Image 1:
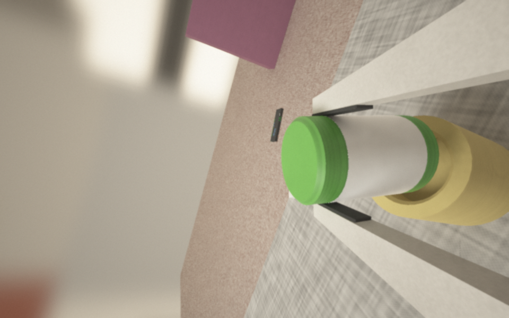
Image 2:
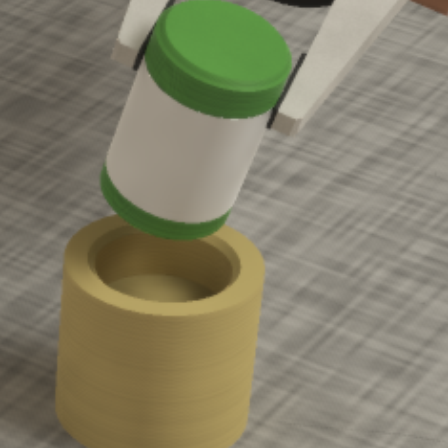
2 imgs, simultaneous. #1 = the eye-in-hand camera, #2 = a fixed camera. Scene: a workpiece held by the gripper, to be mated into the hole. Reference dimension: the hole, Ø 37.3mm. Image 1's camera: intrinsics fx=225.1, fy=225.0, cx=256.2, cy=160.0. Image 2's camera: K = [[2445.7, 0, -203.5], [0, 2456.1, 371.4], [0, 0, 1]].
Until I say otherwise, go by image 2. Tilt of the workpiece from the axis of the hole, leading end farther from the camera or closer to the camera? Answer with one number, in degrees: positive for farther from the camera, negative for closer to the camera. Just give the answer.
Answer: +10
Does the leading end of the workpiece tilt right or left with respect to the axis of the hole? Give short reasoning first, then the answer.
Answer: Leading end at (162, 198)
50 mm back along its center line: (219, 54)
If it were straight, that would be at (176, 30)
The difference has a component of 44.7 px right
At about 3.94 px/mm, that's 44.7 / 3.94 = 11.3 mm
Its back end leans asin(11.3 / 50) = 13° that way, so its leading end points left
Answer: left
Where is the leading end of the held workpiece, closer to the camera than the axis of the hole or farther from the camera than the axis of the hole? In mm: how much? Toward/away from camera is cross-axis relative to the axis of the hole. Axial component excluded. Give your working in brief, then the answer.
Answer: Image 2: leading end at (162, 198), hole at (163, 261)
Image 1: leading end at (402, 153), hole at (406, 165)
Let g be the gap along the axis, d the offset away from image 2's camera, and s the offset to the right in image 2
s ≈ -1.9 mm
In image 2 it looks 16.7 mm out along the axis: 0.85 g + 0.52 d = 16.7
In image 1 it looks 3.4 mm out along the axis: 0.57 g - 0.76 d - 0.32 s = 3.4
Solving: g = 15.0 mm, d = 7.6 mm
Answer: farther, 7.6 mm
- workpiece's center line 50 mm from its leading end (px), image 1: (307, 160)
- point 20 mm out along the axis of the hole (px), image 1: (380, 158)
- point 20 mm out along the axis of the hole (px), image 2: (169, 197)
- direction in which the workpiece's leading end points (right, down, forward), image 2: [-0.19, 0.68, 0.71]
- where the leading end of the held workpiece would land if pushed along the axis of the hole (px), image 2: (158, 246)
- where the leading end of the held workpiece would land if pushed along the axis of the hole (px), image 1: (421, 160)
